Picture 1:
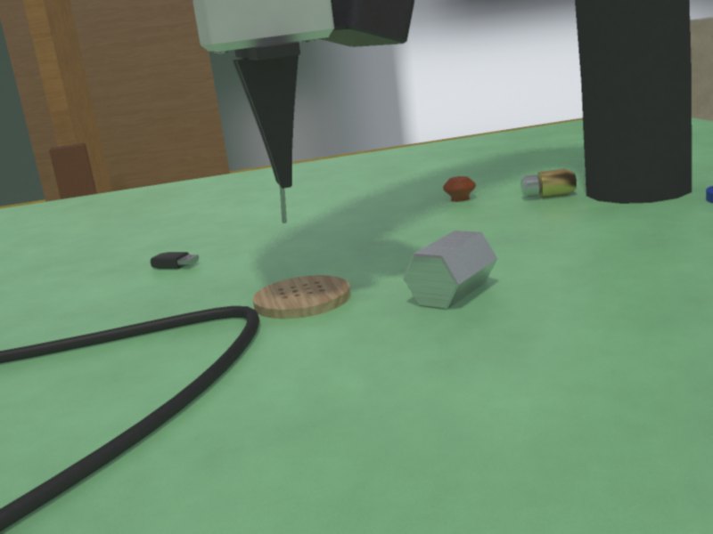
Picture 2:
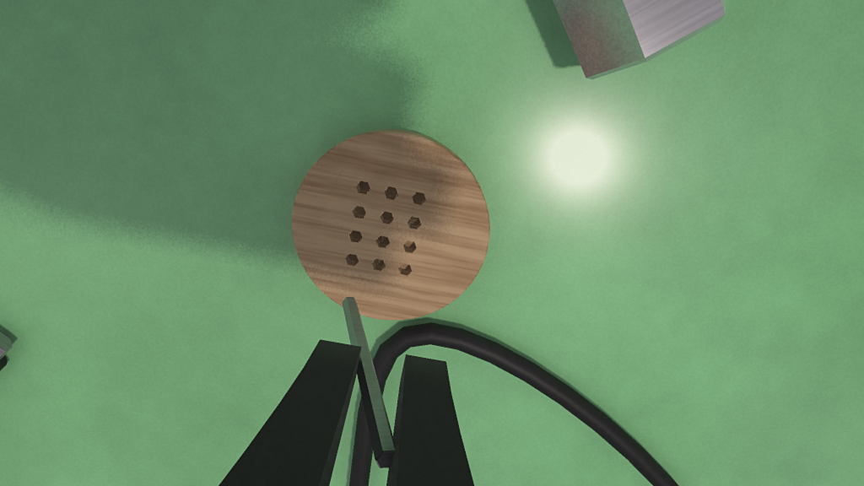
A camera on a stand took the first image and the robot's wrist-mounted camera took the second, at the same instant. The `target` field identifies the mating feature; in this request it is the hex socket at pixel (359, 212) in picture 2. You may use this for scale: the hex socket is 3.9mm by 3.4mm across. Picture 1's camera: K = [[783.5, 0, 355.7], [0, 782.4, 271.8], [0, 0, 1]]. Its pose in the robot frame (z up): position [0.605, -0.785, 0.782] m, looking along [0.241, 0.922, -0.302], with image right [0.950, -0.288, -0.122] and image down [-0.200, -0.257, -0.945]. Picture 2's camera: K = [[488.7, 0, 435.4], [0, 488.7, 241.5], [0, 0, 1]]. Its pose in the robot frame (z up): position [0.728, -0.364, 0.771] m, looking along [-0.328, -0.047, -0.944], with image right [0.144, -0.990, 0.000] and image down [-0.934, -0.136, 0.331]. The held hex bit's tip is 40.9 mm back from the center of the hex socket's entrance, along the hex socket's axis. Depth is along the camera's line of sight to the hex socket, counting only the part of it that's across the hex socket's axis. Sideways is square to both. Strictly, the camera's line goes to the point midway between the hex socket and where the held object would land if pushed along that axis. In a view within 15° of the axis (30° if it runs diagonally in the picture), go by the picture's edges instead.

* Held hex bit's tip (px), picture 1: x=284, y=222
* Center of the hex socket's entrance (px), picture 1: x=305, y=284
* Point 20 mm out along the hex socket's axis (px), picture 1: x=300, y=252
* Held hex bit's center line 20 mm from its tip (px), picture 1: x=282, y=190
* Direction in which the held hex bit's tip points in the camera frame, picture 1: [0.01, 0.85, 0.53]
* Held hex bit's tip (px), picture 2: x=349, y=302
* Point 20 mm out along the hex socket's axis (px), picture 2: x=347, y=235
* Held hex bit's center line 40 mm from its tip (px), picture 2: x=380, y=431
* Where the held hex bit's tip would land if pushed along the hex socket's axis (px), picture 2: x=373, y=238
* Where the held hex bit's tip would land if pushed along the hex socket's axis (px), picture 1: x=294, y=289
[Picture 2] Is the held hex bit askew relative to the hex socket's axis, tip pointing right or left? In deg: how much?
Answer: Left, 14°
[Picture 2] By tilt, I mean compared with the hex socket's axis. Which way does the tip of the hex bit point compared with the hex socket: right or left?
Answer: Left
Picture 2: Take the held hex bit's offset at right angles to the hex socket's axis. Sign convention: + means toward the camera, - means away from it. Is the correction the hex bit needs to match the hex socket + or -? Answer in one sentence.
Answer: The correction is +.
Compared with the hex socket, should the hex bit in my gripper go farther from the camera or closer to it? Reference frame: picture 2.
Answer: It should go closer to the camera.
